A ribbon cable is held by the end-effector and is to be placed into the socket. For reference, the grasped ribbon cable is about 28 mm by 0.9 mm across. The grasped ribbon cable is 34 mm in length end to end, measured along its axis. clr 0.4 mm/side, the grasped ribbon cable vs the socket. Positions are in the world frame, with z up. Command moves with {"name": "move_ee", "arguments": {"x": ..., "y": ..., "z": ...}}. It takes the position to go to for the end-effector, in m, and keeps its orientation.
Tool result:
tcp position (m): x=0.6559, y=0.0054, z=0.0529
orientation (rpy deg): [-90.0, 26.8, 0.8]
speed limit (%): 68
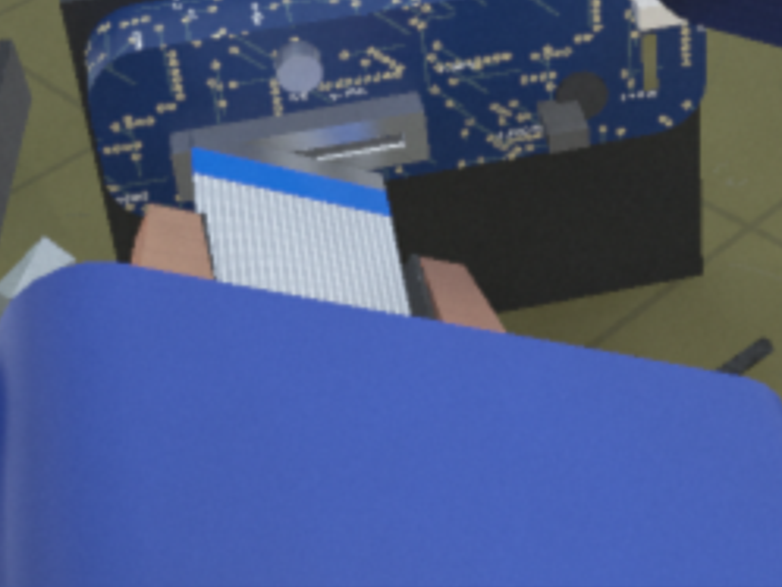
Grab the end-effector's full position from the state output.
x=0.6559, y=0.0054, z=0.0529
